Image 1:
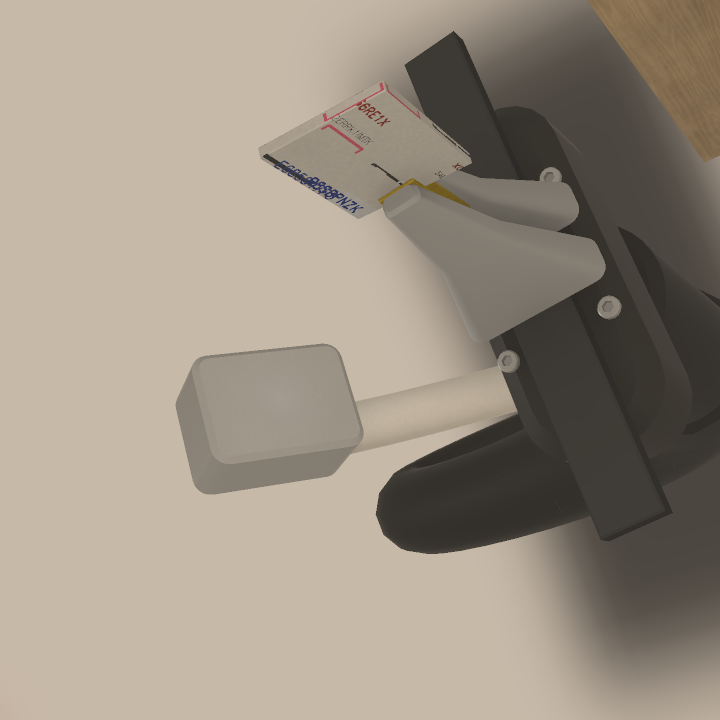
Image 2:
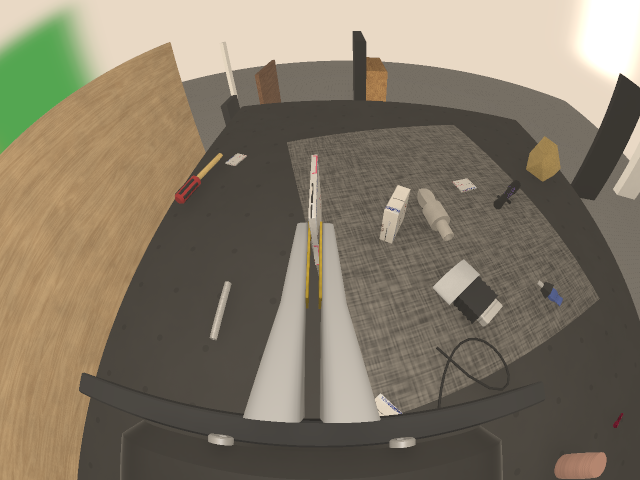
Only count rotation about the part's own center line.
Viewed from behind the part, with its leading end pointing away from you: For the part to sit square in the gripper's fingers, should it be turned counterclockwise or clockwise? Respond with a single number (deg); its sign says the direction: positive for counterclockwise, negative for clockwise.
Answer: -5
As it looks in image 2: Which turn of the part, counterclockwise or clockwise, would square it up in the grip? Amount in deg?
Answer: Clockwise, 5 deg
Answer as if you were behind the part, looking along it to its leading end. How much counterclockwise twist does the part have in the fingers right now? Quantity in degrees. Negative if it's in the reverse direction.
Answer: +5
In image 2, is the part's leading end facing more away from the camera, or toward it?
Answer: Away
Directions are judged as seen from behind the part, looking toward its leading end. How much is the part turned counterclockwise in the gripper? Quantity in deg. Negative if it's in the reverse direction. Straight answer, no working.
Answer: +5
